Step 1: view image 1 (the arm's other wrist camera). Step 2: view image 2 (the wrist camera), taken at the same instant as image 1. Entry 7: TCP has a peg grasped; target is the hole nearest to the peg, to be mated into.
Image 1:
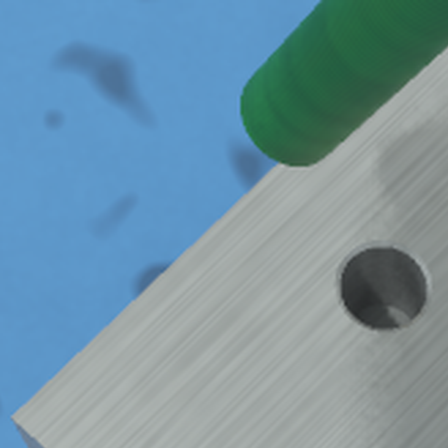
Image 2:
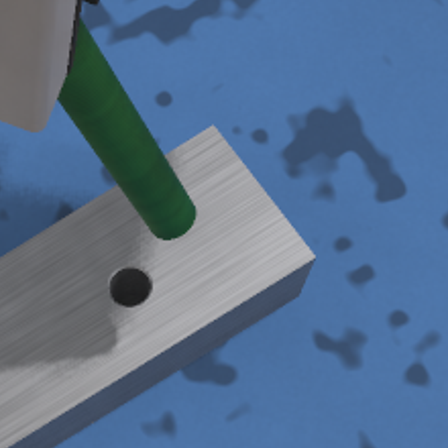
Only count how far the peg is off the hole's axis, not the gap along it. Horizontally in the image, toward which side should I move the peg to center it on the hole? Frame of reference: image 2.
The left.
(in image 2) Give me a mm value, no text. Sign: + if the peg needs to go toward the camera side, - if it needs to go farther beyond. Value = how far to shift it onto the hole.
-1.3
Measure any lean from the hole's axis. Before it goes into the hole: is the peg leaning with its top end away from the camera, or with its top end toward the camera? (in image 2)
away
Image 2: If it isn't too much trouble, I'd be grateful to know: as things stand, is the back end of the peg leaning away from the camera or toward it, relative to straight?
Away
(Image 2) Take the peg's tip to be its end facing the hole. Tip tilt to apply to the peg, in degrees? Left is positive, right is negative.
+21°
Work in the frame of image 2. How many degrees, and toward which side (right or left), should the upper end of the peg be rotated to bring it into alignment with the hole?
21° to the right
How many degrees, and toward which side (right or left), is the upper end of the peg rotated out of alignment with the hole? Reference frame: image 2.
21° to the left
